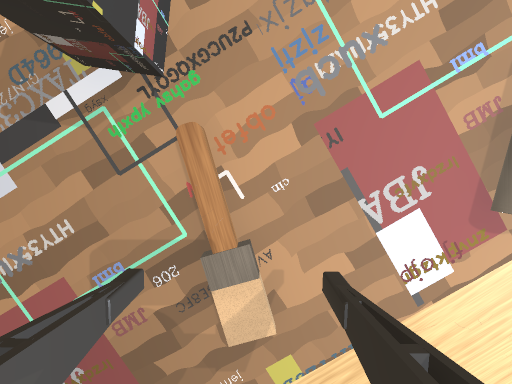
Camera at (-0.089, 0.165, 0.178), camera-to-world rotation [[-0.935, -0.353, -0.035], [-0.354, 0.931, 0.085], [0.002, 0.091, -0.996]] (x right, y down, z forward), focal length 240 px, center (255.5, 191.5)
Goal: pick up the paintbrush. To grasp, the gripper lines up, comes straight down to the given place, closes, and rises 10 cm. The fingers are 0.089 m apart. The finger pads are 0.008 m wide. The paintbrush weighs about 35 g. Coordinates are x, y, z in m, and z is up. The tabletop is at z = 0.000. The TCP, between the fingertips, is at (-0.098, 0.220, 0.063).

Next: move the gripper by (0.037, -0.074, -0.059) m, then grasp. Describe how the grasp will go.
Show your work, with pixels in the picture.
Open fingertips: (166, 130) and (290, 133)
Their height above the table: 0.004 m
Way in: clear.
The fingers overlap it by 0.008 m from their tips.
Width at the pads: 0.018 m
Once gripped, the pads press on it head-on.
Weight: about 35 g
Center of mass: (226, 249), 0.089 m horizontally from the middle of where it's gripped
The pads can hold that.
Answer: It's held firmly, and lifts cleanly.

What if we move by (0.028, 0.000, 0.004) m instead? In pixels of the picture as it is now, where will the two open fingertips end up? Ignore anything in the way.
(84, 262) and (269, 265)

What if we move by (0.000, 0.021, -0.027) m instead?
(153, 290) and (297, 292)

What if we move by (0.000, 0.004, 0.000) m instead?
(141, 286) and (319, 288)

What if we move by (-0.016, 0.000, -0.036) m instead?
(193, 261) and (329, 264)
